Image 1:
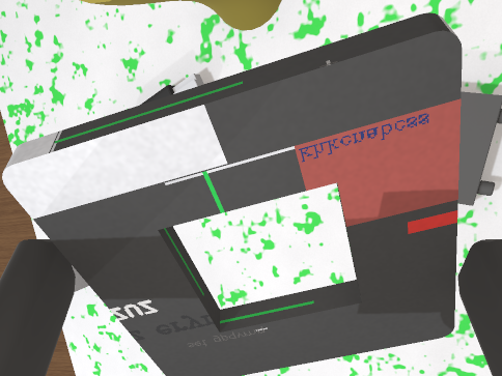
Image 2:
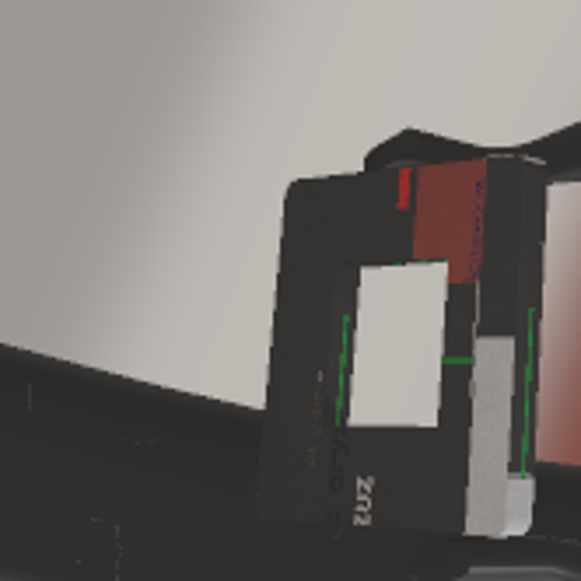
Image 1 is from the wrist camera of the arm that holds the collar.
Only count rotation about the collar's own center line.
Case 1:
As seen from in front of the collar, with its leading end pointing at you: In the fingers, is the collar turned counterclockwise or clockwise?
Clockwise
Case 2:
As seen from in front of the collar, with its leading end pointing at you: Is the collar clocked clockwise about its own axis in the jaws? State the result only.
Yes
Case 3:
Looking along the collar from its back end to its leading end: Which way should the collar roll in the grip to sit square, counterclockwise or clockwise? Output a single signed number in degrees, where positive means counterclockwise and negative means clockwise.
-17.0
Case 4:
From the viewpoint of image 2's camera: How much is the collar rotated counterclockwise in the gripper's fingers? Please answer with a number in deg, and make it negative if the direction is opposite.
-17.0
